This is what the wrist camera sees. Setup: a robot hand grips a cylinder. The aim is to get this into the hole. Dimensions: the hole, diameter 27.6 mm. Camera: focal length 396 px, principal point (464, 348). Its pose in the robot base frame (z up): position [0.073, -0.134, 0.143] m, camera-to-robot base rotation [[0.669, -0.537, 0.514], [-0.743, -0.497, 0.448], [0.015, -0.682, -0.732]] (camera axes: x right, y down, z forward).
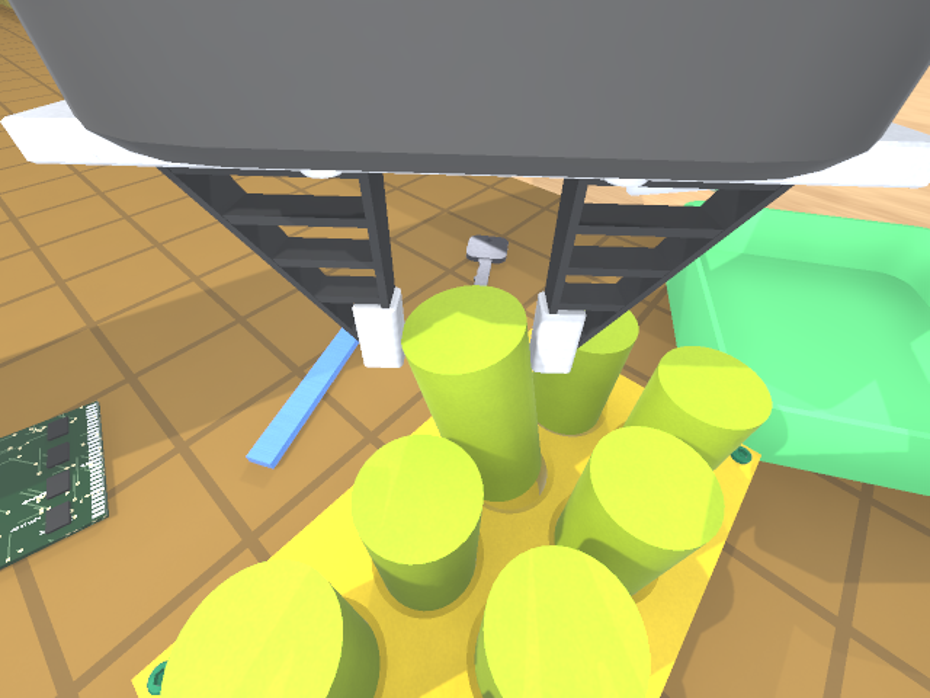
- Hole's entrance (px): (505, 465)
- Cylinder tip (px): (498, 459)
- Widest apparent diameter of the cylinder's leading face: 85 px
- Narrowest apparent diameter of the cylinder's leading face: 78 px
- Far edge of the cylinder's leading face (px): (504, 423)
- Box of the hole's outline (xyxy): [464, 429, 547, 507]
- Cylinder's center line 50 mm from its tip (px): (470, 355)
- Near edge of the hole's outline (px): (499, 505)
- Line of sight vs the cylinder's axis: 29°
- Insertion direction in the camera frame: [-0.02, 0.68, 0.73]
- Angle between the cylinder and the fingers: 12°
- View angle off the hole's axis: 27°
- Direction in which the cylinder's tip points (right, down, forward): [0.19, 0.68, 0.71]
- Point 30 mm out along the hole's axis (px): (515, 414)
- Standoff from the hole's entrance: 4.2 mm
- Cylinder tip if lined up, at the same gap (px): (507, 459)
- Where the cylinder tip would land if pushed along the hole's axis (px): (497, 465)
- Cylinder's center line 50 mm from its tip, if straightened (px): (514, 355)
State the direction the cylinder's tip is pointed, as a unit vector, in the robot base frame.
[0.12, -0.16, -0.98]
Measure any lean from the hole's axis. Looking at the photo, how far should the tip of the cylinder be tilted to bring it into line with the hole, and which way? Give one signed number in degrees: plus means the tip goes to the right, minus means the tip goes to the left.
-12°
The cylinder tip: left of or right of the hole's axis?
Left
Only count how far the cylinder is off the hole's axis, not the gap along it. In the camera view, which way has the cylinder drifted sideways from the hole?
To the left
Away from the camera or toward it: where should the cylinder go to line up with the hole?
Away from it
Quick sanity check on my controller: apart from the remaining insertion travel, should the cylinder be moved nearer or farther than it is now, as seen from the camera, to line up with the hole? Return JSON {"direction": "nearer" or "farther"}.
{"direction": "farther"}
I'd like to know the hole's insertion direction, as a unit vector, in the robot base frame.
[0.00, 0.00, -1.00]
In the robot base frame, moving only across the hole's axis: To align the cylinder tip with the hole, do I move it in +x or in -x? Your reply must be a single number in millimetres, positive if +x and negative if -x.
2.1
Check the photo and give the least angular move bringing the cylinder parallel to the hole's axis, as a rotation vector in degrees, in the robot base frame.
[9, 7, 0]
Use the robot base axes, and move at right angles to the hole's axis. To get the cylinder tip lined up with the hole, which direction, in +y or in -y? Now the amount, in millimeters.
-y, 2.0 mm
